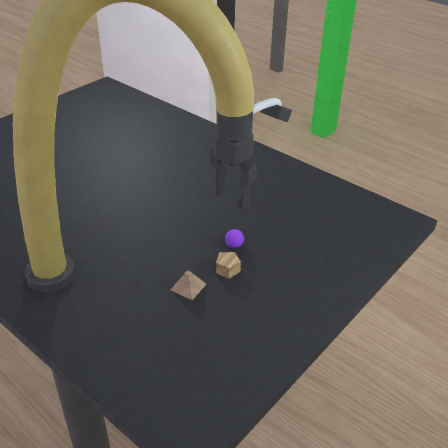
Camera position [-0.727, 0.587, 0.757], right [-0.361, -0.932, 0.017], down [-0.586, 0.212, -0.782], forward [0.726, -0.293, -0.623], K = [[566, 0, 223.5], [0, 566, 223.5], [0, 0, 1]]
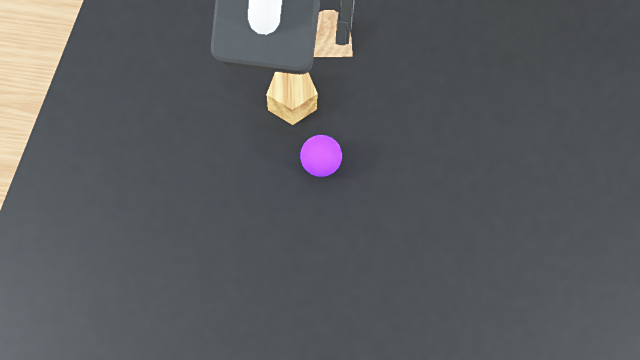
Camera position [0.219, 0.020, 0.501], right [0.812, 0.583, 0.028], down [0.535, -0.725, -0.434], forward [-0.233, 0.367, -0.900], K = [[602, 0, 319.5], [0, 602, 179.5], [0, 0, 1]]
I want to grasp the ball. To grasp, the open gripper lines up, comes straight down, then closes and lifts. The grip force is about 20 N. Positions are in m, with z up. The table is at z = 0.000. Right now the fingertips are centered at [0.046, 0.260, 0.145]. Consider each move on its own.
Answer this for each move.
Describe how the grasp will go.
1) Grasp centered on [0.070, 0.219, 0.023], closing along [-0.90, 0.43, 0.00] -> It slips out as the fingers close.
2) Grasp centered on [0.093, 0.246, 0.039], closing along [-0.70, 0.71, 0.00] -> The fingers miss it, and close on air.
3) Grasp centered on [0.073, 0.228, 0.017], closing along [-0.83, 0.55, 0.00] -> It's held firmly, and lifts cleanly.
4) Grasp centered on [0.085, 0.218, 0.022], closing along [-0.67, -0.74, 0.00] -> A finger hits the ball on the way in.
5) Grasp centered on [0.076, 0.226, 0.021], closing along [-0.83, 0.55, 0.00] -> It's held firmly, and lifts cleanly.
